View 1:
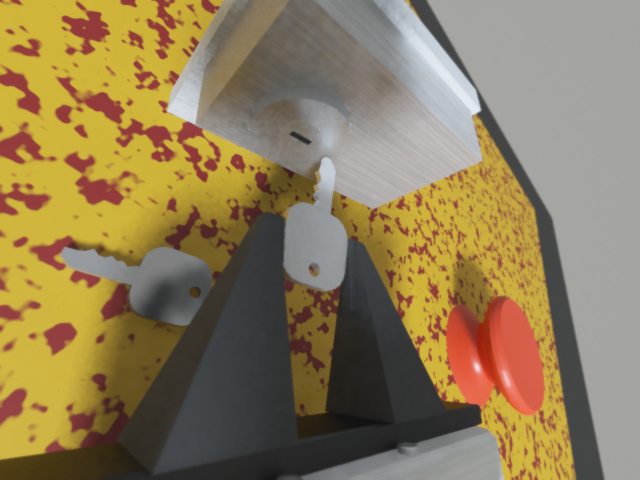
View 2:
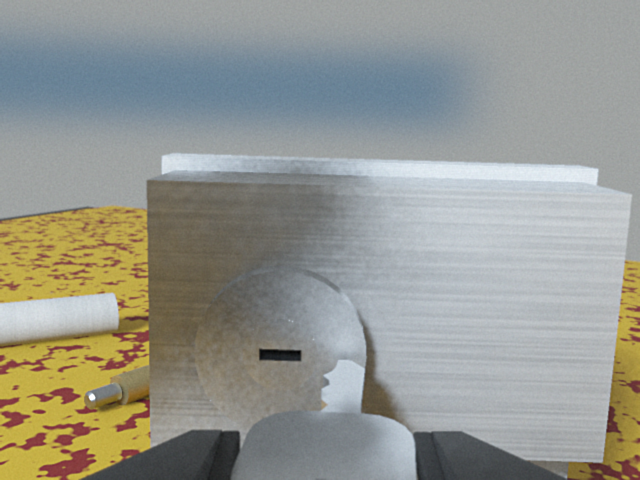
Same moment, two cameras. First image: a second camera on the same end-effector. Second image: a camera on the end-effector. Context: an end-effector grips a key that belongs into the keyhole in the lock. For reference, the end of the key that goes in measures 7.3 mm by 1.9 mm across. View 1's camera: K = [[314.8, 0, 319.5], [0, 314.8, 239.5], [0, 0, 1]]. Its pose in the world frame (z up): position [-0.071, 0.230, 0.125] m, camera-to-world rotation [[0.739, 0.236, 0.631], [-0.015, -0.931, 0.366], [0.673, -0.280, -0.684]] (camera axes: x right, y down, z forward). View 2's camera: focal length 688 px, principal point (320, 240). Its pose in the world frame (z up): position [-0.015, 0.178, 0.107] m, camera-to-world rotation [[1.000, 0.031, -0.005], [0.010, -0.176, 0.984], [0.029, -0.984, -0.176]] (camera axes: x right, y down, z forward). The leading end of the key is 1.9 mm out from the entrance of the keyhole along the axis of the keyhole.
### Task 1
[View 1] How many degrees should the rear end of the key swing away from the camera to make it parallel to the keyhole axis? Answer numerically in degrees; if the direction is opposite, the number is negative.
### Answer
-0.2
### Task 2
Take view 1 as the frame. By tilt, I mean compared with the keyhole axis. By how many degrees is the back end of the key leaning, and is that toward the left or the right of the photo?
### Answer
7.9°, toward the left.
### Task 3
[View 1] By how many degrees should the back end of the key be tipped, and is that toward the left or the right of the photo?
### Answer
7.9°, toward the right.
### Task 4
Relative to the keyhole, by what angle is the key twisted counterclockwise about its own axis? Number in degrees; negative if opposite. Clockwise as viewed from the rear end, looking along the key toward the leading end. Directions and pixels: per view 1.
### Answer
1.6
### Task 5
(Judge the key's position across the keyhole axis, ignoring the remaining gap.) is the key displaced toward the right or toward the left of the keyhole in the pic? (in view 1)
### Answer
toward the right
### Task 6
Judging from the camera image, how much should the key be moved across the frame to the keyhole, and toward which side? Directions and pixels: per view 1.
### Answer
7.9 mm toward the left
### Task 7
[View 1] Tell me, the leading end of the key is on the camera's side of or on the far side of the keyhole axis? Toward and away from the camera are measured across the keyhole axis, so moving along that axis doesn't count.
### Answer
Far side
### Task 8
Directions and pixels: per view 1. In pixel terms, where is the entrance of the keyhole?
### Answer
(300, 138)
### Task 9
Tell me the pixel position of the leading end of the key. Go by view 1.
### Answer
(326, 159)
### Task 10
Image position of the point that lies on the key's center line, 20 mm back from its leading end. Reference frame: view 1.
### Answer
(318, 214)
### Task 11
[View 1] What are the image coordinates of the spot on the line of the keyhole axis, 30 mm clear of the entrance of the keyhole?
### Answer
(299, 229)
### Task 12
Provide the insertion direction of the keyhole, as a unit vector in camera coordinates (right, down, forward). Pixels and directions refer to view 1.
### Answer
[-0.02, -0.93, 0.37]
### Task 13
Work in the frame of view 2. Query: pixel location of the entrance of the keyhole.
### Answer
(280, 355)
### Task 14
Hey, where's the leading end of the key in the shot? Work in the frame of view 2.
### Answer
(344, 365)
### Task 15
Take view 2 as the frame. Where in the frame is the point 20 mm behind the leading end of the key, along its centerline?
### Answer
(333, 425)
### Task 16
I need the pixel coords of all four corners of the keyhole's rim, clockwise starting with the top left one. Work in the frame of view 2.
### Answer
(259, 348), (301, 349), (301, 361), (259, 360)
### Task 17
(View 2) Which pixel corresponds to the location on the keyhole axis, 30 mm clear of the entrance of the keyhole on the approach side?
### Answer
(265, 431)
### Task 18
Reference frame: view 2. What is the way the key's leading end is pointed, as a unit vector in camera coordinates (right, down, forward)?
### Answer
[0.11, -0.26, 0.96]
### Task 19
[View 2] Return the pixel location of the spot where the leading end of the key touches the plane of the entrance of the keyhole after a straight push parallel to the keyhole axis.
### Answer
(344, 361)
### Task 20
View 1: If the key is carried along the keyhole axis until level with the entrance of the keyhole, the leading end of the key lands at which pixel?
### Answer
(326, 154)
